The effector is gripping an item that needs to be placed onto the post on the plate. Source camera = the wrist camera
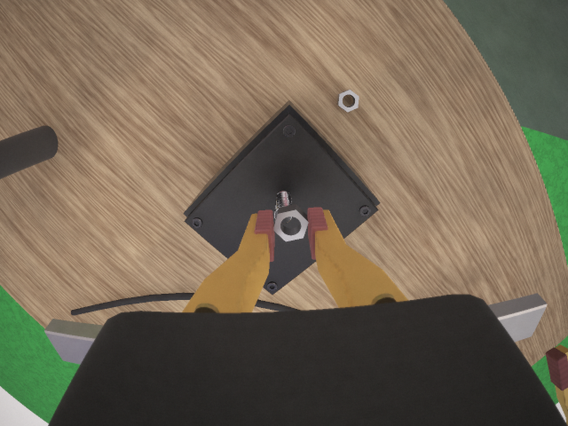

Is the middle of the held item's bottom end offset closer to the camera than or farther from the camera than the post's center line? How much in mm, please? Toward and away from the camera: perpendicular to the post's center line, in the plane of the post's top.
1 mm farther

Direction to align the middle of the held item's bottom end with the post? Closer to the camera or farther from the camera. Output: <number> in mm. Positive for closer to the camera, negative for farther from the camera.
+1
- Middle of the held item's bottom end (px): x=291, y=219
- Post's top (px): x=283, y=215
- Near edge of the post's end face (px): x=283, y=207
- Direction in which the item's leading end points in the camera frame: [0.04, -0.38, 0.92]
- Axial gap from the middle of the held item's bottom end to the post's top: 2 mm
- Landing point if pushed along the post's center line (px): x=291, y=217
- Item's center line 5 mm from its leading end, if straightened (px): x=291, y=224
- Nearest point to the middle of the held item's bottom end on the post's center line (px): x=283, y=217
